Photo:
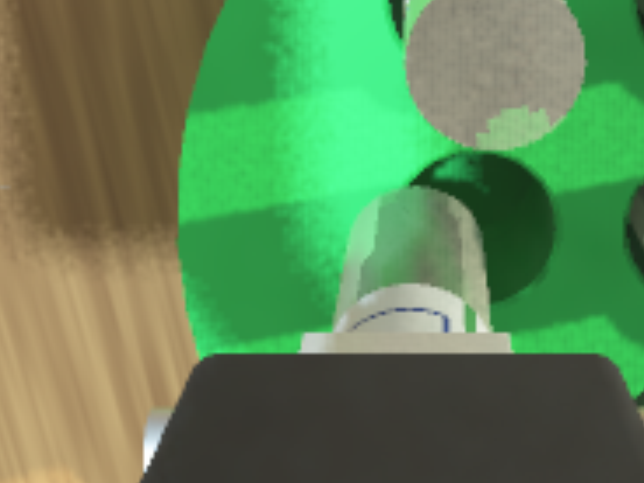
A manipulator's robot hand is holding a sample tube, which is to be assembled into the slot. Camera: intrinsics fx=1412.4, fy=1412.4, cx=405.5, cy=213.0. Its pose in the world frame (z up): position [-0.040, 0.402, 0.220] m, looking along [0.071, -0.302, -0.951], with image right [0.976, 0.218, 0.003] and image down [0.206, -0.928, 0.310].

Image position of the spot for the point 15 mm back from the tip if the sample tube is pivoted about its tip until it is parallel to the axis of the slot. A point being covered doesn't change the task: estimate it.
(416, 290)

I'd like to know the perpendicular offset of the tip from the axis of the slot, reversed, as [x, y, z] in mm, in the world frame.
[7.1, 3.4, 0.0]

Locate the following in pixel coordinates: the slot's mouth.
(474, 231)

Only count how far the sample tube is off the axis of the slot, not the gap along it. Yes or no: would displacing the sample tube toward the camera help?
Yes

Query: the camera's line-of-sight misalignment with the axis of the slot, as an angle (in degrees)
19°

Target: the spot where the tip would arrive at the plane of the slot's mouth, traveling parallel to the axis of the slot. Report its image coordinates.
(415, 245)

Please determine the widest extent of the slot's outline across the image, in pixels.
164 px

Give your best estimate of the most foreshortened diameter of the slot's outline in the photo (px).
154 px

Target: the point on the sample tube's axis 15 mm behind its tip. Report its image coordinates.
(413, 290)

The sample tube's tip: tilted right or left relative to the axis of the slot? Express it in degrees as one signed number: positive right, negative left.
1

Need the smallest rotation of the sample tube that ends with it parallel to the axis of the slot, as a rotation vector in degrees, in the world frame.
[0, 1, 0]

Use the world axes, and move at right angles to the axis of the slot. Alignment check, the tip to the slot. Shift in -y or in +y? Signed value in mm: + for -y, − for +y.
-3.4

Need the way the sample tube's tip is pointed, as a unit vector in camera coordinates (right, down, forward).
[0.02, -0.31, 0.95]

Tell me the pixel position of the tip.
(415, 248)
